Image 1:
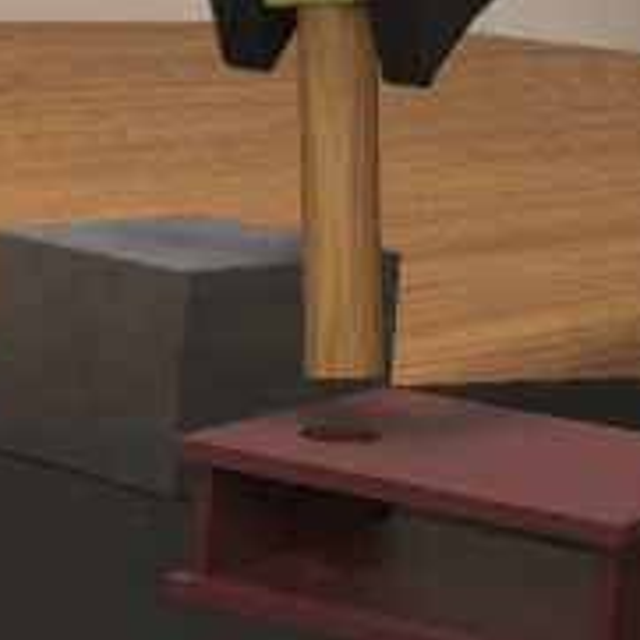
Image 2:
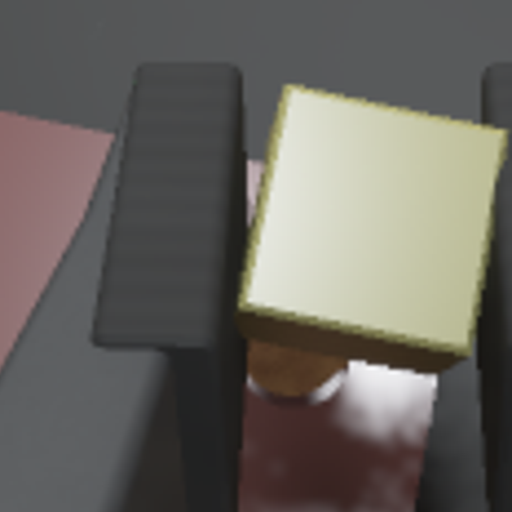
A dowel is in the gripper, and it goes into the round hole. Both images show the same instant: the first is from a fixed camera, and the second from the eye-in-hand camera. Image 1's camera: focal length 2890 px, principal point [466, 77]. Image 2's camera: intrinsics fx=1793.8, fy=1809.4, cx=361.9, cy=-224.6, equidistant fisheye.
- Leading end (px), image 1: [344, 374]
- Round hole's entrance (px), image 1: [339, 435]
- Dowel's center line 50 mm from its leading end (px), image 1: [337, 50]
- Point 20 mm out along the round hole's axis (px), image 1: [349, 307]
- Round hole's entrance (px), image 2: [293, 352]
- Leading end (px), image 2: [290, 339]
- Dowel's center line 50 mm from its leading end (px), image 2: [341, 269]
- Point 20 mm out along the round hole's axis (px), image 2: [286, 321]
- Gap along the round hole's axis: 9.5 mm
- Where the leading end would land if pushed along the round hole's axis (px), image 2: [294, 353]
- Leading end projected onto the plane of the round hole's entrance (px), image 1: [340, 435]
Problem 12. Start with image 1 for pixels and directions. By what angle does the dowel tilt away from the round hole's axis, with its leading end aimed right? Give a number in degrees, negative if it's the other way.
5
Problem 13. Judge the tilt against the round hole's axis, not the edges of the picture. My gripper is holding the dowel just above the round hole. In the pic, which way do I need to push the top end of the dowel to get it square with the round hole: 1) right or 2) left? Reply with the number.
1
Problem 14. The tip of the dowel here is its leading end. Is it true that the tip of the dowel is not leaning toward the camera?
No
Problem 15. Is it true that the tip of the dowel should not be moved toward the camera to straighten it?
Yes
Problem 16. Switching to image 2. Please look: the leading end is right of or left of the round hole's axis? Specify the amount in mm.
0.0 mm
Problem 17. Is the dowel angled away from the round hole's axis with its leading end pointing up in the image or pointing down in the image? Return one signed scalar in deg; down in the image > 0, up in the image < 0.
-3
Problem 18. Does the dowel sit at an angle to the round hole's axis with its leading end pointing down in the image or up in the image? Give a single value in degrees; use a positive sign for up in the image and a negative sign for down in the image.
3
